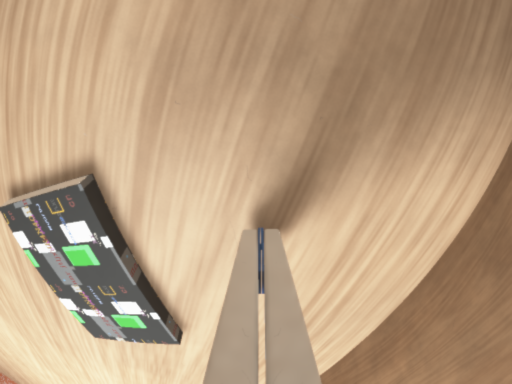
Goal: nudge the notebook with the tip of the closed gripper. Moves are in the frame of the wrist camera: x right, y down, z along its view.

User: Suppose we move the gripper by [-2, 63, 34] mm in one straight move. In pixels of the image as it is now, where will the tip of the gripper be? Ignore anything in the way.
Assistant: [255, 326]

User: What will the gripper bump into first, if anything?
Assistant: Nothing
